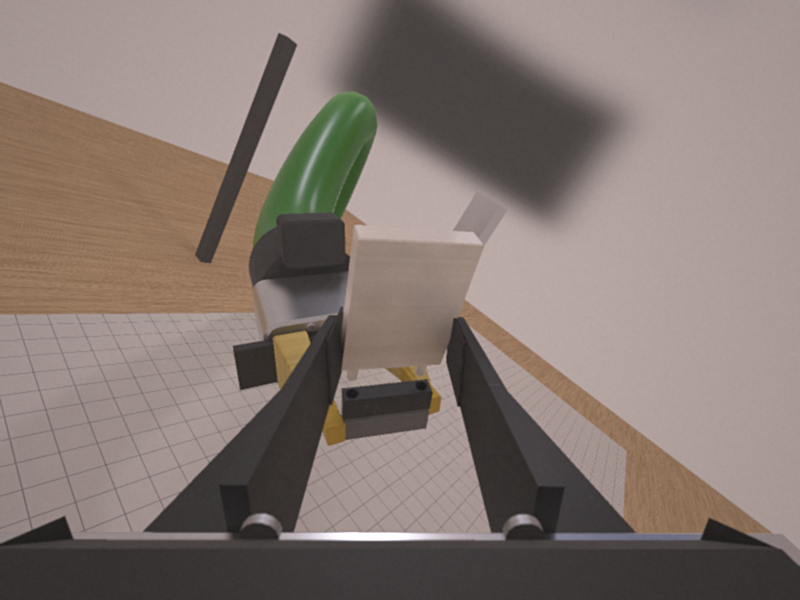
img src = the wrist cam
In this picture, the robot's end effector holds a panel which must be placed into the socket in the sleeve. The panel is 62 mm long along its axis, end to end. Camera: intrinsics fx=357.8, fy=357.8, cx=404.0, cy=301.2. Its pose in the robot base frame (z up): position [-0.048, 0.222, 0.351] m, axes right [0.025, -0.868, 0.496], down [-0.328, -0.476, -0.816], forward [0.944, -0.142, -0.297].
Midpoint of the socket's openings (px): (387, 389)
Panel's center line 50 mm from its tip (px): (412, 269)
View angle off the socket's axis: 44.3 deg
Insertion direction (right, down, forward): [-0.09, 0.85, 0.53]
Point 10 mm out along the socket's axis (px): (389, 370)
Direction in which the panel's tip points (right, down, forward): [-0.19, 0.78, 0.60]
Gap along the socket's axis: 4.8 mm
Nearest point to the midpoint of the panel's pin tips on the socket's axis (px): (388, 380)
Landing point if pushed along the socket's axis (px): (386, 384)
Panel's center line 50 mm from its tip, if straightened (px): (396, 260)
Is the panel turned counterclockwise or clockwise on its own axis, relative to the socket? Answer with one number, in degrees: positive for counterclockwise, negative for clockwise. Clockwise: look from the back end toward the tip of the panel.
+1.5
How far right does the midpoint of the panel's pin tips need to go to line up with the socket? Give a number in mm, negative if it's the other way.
+0.7
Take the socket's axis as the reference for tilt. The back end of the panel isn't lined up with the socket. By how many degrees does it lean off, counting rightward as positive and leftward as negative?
+6.0°
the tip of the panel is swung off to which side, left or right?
left
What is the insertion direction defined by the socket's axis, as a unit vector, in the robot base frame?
[0.22, -0.40, -0.89]
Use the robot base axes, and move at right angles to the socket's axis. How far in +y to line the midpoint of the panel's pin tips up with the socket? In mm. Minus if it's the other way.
-1.0
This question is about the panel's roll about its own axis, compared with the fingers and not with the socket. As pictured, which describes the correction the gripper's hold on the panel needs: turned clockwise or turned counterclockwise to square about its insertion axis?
It needs to be turned clockwise.
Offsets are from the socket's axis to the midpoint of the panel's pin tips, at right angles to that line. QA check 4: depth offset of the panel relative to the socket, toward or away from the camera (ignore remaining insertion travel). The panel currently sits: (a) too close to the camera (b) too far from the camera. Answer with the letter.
b
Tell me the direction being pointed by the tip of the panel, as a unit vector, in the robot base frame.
[0.30, -0.29, -0.91]
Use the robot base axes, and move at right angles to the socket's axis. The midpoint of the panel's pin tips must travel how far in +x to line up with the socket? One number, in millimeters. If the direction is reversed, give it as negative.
-2.9
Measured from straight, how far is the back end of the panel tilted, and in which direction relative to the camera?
5.3°, toward the camera
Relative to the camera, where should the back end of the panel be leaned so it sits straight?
Away from the camera
